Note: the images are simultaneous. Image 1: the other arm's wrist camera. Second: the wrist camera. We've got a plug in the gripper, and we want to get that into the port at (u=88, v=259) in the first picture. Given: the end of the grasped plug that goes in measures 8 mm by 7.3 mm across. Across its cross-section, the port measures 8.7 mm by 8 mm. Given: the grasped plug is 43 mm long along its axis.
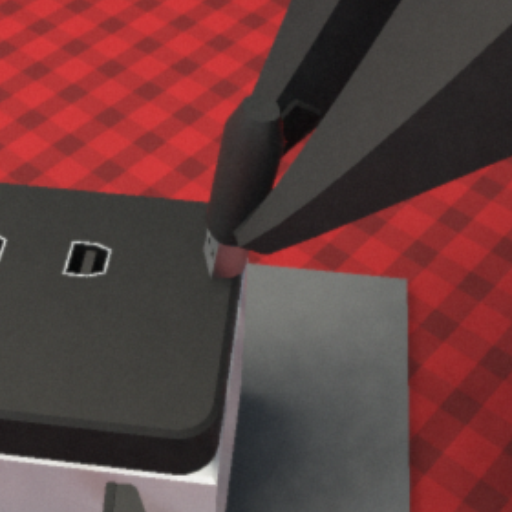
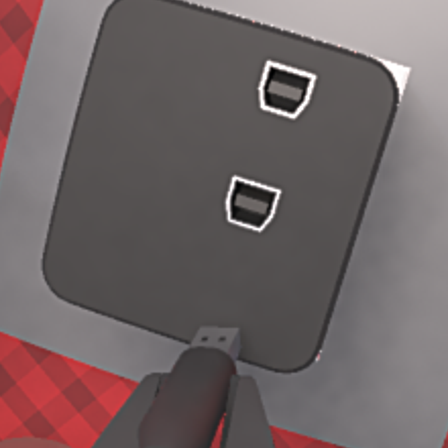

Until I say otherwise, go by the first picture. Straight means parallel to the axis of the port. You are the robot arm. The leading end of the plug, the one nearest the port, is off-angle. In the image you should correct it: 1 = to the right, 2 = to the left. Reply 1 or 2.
1
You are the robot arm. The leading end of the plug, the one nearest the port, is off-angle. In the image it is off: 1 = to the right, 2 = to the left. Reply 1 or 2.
2
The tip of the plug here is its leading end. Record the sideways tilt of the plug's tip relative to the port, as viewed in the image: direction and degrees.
Left, 8°
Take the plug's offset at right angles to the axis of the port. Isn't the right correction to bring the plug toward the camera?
No
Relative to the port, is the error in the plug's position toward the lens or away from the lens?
Toward the lens
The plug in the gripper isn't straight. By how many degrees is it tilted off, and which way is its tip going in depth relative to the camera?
2°, tip away from the camera
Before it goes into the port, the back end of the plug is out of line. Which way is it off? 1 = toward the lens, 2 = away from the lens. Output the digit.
1
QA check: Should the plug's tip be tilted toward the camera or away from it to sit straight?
The tip should be tilted 2° toward the camera.
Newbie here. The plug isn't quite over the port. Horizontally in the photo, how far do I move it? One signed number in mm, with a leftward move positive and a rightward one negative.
+28.7 mm
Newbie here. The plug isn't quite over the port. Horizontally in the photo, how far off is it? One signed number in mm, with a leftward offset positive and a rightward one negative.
-28.7 mm
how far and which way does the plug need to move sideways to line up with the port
28.7 mm left
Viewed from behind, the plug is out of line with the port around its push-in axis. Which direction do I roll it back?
Clockwise
